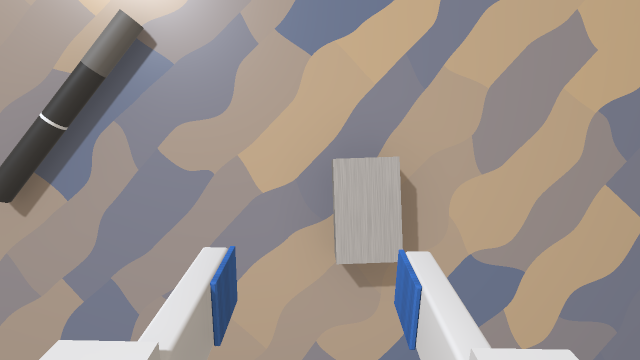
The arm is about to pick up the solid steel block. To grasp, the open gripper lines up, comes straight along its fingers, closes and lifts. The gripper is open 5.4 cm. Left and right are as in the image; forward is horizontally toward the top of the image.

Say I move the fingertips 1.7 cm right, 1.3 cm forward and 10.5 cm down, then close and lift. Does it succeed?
No.
